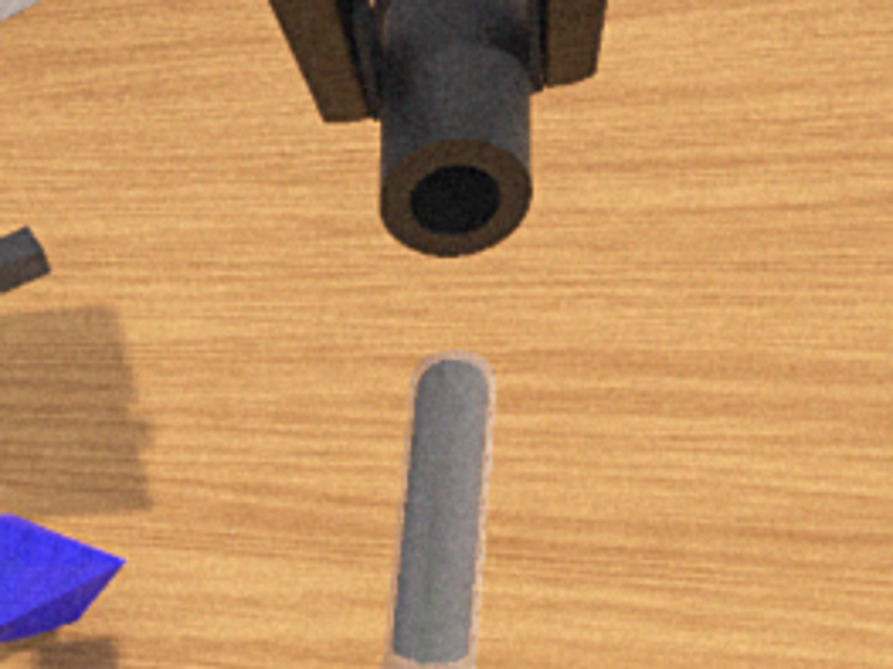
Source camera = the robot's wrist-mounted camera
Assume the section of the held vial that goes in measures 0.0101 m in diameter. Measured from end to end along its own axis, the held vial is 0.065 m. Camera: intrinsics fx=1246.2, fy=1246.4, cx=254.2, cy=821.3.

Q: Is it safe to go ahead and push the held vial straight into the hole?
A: Not yet. Swing the held vial's tail end 4° right, pivoting on its leading end. Shift the held vial 4.0 mm away from the camera. Then guide it straight in.
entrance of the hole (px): (454, 201)
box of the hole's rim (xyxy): [409, 164, 501, 236]
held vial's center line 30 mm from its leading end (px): (434, 600)
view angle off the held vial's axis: 52°
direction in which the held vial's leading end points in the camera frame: [0.12, -0.95, 0.30]
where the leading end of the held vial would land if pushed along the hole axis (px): (454, 176)
